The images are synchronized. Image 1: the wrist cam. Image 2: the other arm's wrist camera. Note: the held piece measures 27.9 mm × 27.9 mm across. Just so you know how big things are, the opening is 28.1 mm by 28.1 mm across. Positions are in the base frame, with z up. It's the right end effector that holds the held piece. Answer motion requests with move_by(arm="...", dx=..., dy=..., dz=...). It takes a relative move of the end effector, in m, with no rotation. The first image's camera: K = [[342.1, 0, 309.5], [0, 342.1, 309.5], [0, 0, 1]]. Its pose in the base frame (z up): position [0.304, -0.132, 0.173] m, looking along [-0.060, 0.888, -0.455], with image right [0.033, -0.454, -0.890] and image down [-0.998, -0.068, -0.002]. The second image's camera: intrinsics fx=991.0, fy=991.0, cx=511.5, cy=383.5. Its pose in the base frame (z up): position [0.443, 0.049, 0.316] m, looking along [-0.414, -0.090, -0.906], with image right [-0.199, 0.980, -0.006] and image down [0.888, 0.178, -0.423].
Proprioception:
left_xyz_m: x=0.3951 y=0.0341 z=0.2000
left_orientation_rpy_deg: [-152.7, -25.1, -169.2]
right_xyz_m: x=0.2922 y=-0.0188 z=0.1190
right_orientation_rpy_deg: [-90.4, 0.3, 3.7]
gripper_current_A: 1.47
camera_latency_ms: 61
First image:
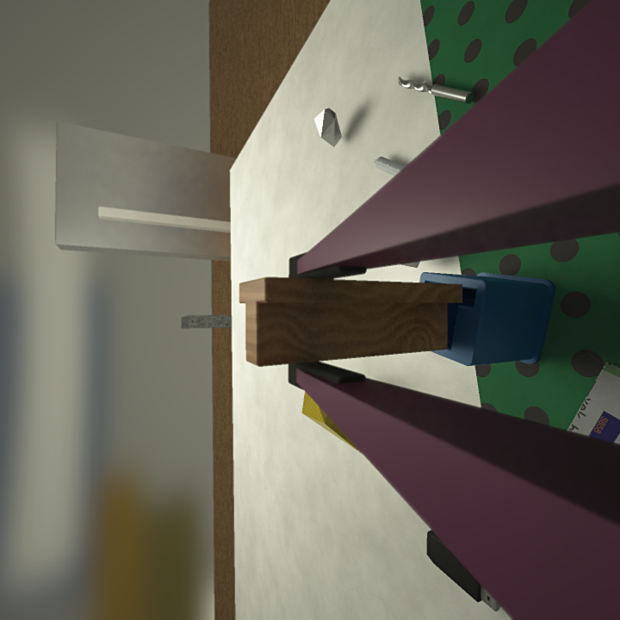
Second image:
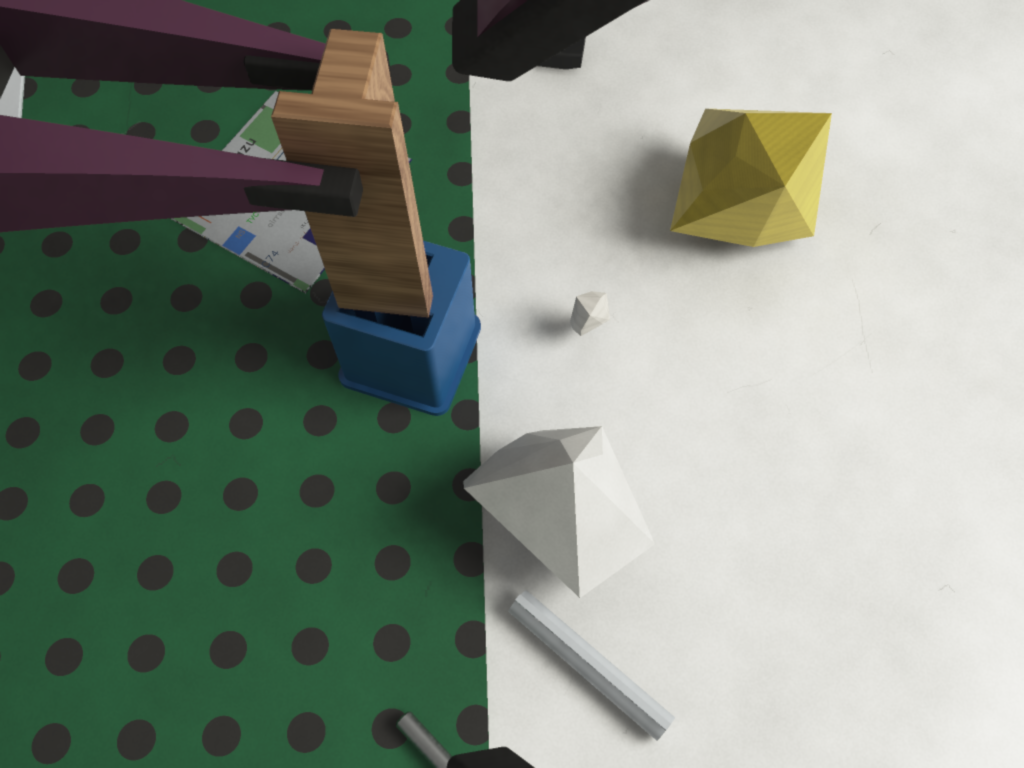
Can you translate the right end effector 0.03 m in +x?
move_by(arm="right", dx=0.0300, dy=0.0000, dz=0.0000)
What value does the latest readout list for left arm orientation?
[-152.7, -25.1, -169.2]
